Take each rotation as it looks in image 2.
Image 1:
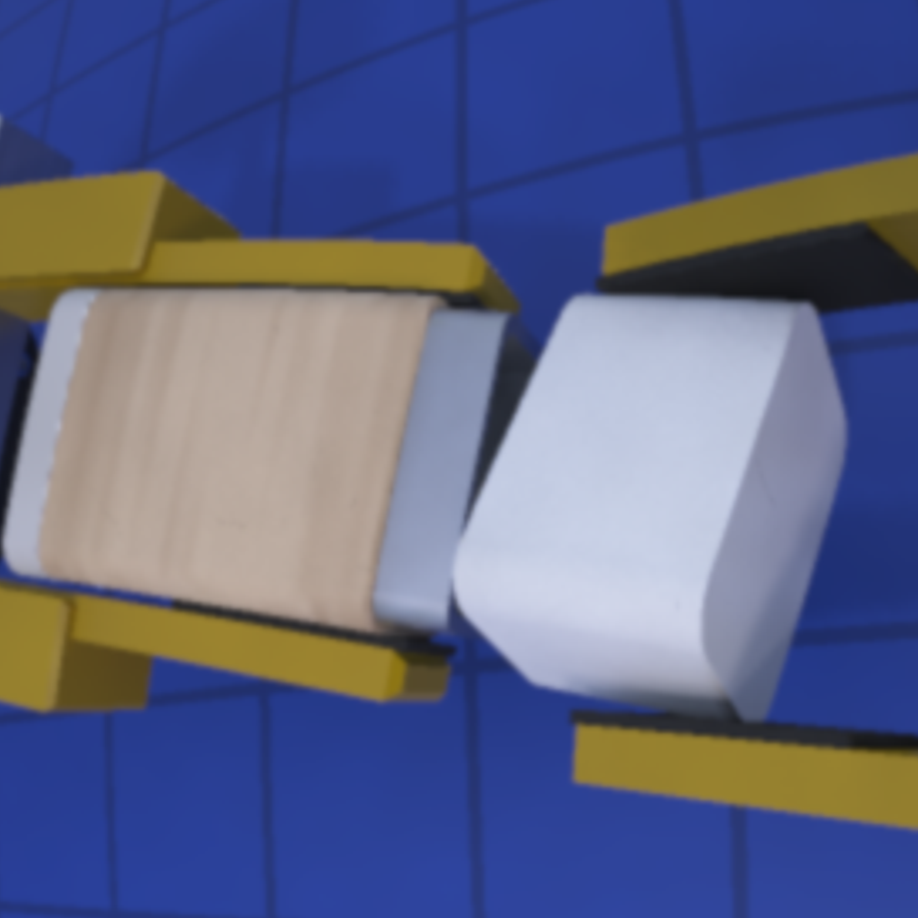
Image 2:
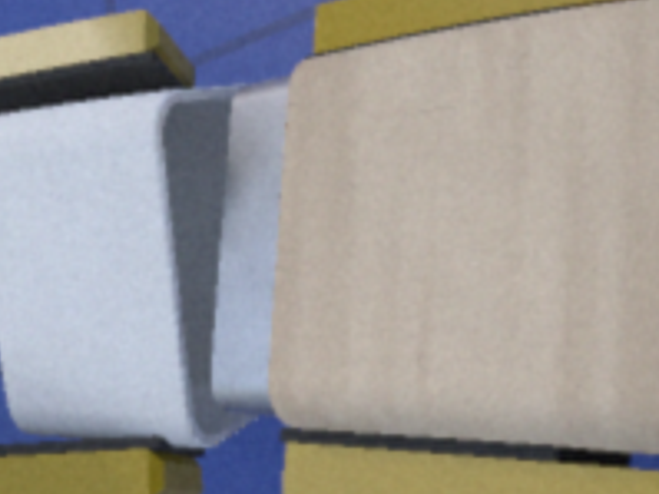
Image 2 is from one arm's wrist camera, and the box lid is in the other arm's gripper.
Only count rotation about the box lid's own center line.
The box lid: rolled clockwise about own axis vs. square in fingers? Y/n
no

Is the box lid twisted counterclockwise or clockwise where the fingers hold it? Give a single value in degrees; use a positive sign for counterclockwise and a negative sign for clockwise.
22
